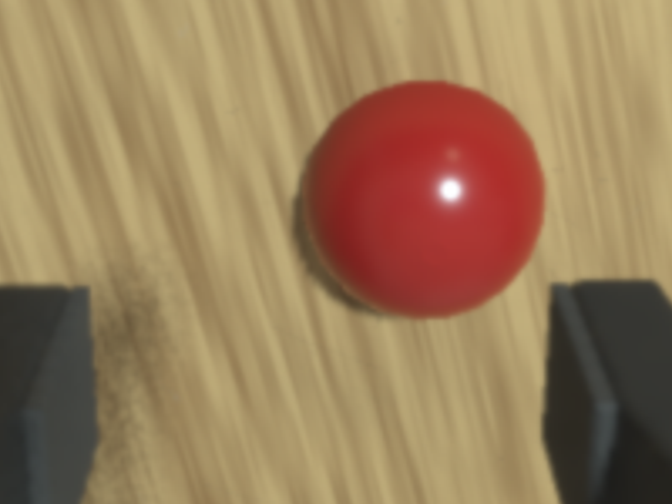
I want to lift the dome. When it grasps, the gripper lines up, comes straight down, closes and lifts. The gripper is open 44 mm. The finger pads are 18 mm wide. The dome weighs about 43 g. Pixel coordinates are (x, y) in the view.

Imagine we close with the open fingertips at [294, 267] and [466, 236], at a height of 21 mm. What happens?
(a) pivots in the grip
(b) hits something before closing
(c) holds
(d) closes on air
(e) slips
b
